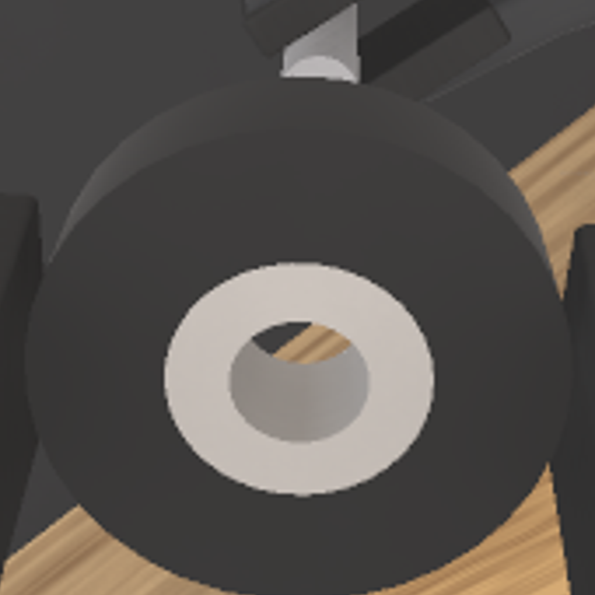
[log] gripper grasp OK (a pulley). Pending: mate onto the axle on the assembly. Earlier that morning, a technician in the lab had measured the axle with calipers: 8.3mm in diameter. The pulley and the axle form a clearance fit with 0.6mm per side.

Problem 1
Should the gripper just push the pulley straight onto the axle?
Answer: Yes. It's lined up and straight, so guide it straight on.
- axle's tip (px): (319, 94)
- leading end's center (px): (303, 308)
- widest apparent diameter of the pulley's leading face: 496 px
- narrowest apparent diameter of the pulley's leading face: 436 px
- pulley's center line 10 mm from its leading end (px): (299, 378)
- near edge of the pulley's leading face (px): (314, 73)
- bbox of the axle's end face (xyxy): [280, 56, 358, 130]
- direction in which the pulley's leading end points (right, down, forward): [-0.01, -0.41, 0.91]
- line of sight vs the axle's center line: 20°
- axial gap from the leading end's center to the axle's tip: 46 mm
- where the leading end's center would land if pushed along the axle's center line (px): (314, 95)
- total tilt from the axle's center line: 0°
